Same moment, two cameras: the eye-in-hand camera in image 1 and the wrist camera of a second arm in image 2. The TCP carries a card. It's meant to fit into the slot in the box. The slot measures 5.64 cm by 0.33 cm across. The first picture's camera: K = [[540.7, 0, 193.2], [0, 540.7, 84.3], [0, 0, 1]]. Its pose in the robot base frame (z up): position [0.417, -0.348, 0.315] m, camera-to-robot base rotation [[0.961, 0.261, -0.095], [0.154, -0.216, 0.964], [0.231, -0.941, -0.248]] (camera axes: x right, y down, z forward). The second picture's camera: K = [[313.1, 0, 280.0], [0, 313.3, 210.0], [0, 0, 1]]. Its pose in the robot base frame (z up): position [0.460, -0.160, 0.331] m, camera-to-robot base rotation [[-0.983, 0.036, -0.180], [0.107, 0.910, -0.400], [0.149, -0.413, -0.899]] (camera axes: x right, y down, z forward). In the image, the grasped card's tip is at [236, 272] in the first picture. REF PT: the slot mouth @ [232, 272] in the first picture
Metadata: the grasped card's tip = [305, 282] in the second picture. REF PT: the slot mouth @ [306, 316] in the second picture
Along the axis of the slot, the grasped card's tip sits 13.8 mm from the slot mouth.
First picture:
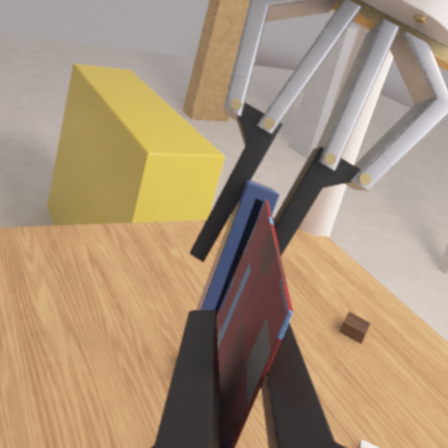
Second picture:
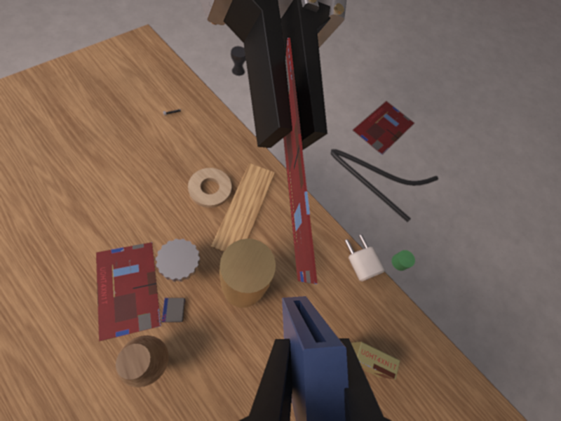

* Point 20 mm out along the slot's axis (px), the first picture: [233, 285]
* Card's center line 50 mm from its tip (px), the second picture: [292, 160]
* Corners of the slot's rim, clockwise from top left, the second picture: [293, 300], [299, 300], [326, 341], [315, 342]
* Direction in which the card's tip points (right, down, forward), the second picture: [0.09, 0.98, -0.20]
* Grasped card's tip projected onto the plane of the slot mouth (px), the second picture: [307, 318]
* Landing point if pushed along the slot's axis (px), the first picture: [235, 264]
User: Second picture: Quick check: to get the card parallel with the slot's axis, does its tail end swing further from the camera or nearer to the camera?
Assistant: Nearer
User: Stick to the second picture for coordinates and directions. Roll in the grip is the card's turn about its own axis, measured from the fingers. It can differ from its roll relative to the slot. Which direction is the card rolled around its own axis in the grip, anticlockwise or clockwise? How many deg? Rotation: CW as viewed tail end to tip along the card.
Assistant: Clockwise, 26 degrees
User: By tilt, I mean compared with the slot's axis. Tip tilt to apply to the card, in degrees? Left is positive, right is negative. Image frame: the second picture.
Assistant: +3°
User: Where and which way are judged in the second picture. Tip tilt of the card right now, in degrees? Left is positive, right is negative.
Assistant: -3°
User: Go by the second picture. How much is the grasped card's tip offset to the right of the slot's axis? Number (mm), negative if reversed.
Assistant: 0.5
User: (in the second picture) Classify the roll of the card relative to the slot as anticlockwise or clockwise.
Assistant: Clockwise
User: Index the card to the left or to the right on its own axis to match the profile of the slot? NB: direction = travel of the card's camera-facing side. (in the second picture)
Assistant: Right
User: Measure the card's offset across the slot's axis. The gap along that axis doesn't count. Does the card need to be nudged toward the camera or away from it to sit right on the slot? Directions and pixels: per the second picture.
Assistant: Away from it
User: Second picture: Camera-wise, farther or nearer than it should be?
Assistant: Nearer
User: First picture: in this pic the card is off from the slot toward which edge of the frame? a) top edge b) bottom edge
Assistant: a
